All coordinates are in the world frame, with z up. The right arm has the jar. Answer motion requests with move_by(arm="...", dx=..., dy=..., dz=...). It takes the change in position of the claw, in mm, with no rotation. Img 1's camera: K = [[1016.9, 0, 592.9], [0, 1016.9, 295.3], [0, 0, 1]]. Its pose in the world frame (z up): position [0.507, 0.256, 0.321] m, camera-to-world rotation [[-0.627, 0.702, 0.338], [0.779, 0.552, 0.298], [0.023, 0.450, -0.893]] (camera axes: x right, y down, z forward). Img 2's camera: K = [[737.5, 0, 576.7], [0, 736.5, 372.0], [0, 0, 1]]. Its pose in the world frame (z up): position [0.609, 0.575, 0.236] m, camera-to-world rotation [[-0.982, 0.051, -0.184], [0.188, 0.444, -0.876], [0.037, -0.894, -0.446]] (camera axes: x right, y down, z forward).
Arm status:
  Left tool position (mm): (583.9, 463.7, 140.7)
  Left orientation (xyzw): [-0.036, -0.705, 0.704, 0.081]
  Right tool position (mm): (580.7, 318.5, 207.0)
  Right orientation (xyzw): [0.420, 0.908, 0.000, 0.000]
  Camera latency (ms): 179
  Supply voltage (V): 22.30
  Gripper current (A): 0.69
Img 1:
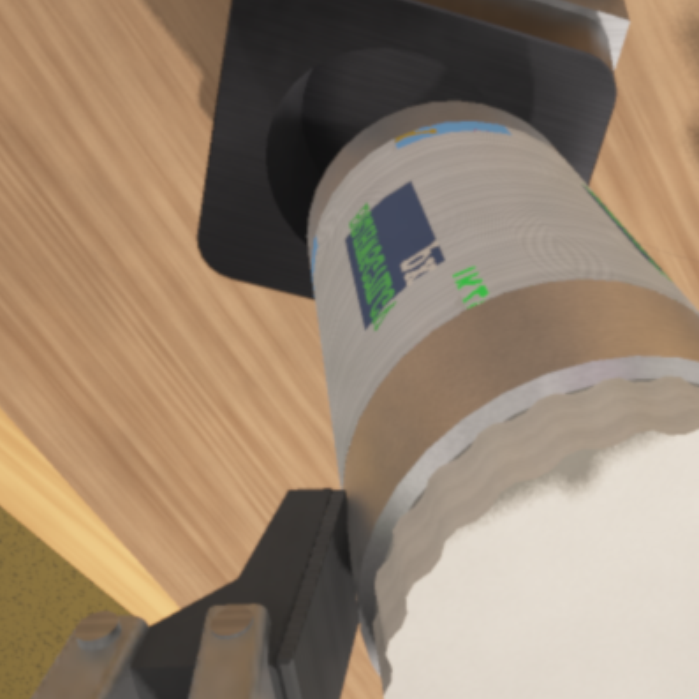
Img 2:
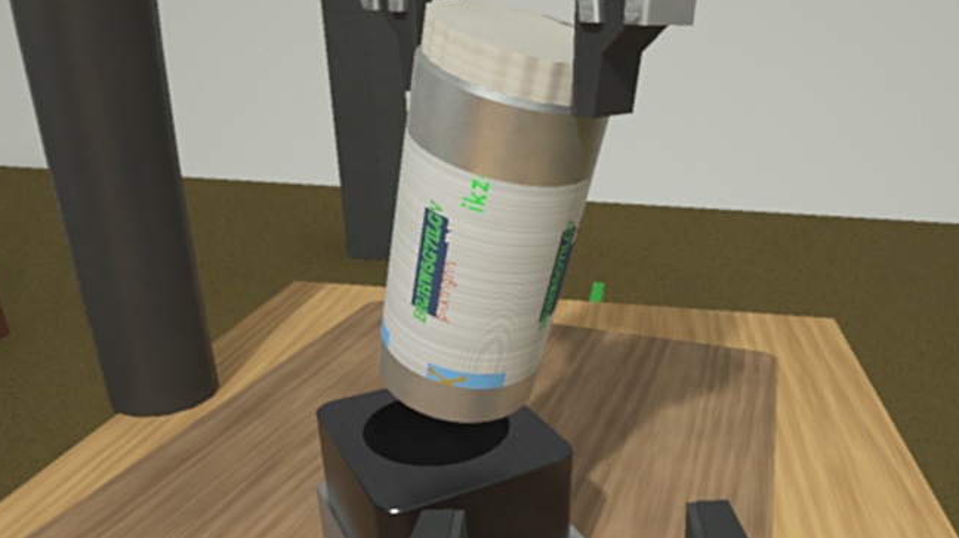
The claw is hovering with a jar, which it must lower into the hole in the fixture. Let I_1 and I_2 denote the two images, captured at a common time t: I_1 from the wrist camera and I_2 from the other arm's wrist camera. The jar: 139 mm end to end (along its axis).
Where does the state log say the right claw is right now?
(580.7, 318.5, 207.0)
